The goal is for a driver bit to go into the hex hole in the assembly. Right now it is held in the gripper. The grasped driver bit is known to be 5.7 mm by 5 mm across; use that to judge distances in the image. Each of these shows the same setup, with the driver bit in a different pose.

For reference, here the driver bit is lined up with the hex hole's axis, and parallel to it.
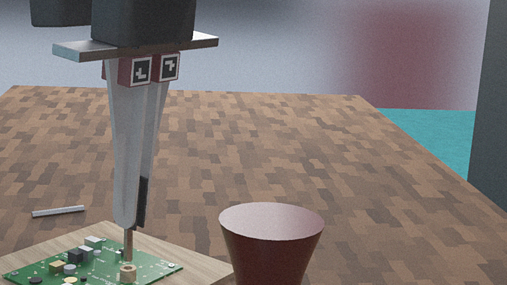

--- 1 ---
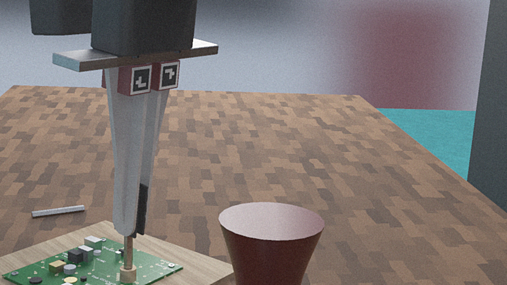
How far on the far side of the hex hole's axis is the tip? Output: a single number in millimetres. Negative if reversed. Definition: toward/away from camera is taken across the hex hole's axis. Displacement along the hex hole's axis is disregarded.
0
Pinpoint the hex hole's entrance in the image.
[128, 267]

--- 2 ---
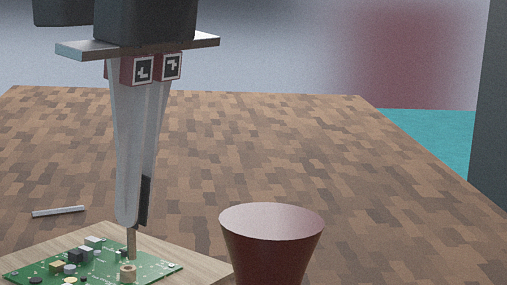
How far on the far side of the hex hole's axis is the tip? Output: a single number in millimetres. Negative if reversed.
+2
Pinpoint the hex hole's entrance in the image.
[128, 267]
